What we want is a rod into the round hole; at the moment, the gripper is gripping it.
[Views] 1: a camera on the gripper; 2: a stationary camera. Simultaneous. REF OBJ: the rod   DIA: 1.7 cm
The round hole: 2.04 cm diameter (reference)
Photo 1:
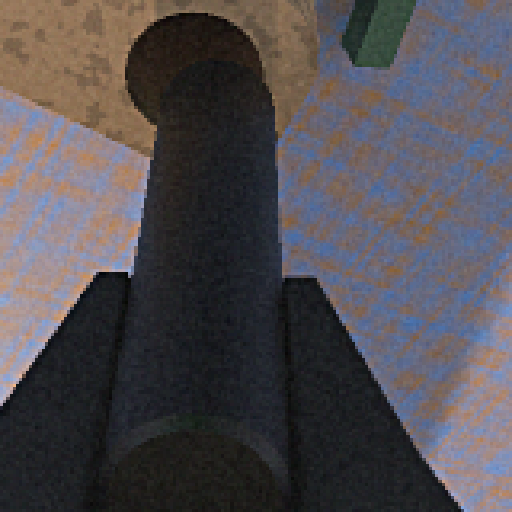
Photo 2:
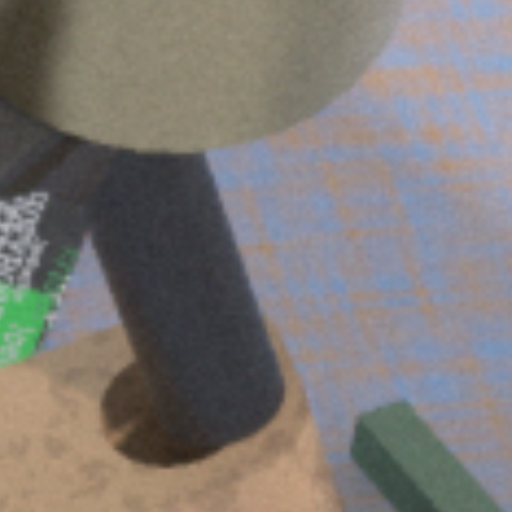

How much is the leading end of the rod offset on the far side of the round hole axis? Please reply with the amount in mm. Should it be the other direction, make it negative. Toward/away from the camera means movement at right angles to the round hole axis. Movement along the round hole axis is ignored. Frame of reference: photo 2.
-2.4
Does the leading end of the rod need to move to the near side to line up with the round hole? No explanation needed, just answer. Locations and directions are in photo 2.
no
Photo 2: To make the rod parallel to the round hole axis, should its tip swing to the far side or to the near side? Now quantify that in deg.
4° to the far side
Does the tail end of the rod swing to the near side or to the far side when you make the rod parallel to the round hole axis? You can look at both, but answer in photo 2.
near side
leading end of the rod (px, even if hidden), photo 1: (217, 110)
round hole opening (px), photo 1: (194, 76)
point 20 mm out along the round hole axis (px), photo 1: (187, 142)
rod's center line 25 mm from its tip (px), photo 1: (213, 185)
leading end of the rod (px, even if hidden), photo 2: (222, 403)
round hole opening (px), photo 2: (176, 405)
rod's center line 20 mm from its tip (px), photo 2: (184, 298)
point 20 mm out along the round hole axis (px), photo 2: (145, 306)
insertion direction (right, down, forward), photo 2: [0.30, 0.67, 0.67]
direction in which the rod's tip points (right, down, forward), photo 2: [0.35, 0.71, 0.62]
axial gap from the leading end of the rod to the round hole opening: 0.7 mm
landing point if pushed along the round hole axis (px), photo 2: (223, 406)
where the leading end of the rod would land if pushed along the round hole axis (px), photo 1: (217, 108)
